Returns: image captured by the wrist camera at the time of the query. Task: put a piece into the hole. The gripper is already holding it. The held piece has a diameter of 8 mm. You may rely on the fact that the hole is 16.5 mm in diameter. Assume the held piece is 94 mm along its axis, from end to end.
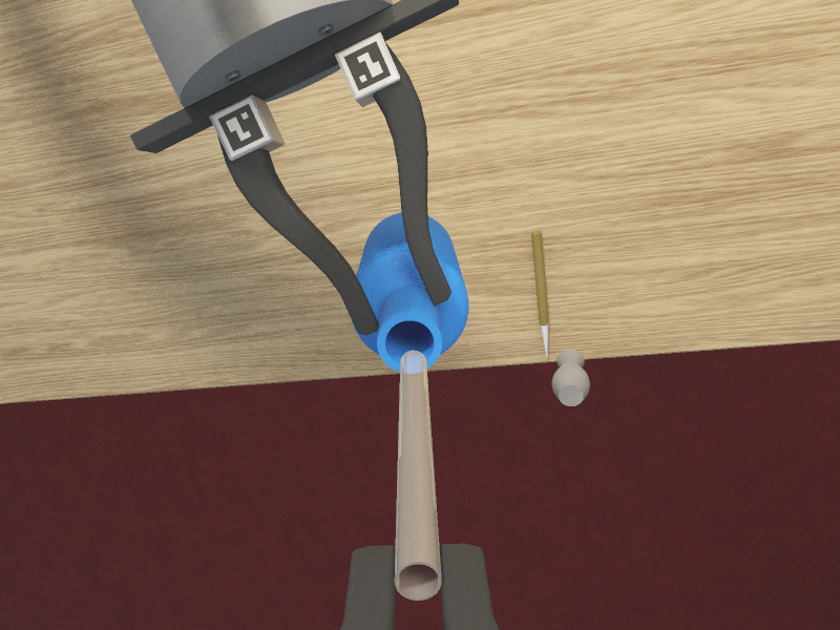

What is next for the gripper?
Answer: It's lined up and straight, so guide it straight in.
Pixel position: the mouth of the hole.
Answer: (409, 343)
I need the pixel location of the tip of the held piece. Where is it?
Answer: (413, 362)
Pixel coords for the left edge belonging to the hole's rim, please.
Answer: (385, 343)
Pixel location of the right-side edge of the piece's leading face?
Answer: (426, 362)
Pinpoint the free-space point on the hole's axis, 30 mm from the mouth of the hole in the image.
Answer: (409, 380)
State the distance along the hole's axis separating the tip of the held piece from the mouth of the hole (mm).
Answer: 23.2 mm
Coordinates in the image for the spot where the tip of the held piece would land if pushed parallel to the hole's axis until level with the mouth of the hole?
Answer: (412, 335)
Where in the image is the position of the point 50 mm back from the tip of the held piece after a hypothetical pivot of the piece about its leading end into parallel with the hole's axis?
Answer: (415, 446)
